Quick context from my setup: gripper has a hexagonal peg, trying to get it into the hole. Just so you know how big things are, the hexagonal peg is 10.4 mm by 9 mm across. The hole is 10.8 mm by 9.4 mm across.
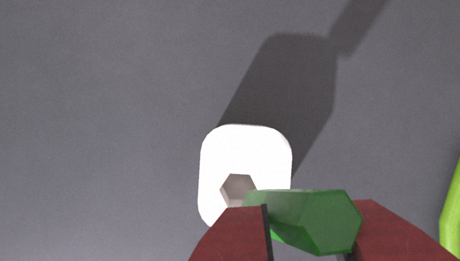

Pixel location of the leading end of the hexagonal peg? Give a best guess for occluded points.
(259, 208)
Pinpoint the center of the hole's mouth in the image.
(238, 191)
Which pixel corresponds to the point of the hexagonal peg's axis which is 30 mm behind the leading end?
(308, 218)
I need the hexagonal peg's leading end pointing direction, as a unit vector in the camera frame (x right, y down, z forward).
[-0.19, 0.14, 0.97]
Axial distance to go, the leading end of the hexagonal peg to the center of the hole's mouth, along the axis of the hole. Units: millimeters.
Unclear when looking along the axis: probably 2 to 14 mm. A side view would help.
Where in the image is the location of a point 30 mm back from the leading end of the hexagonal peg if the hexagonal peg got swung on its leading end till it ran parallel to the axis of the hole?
(268, 250)
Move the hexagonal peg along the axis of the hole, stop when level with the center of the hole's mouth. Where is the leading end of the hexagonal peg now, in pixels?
(257, 198)
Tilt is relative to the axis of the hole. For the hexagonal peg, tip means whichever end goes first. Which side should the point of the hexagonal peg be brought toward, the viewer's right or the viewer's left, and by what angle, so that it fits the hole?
The viewer's right, 13°
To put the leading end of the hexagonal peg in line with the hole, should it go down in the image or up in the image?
Up
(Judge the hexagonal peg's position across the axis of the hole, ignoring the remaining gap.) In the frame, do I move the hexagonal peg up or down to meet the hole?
up
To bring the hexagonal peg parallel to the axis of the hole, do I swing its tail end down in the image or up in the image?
Down
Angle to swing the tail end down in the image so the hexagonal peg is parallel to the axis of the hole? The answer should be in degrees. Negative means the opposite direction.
10
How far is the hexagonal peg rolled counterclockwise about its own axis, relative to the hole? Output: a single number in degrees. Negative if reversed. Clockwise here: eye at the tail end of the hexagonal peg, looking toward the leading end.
7
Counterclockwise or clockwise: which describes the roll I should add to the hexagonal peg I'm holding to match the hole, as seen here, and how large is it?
Clockwise, 7°.
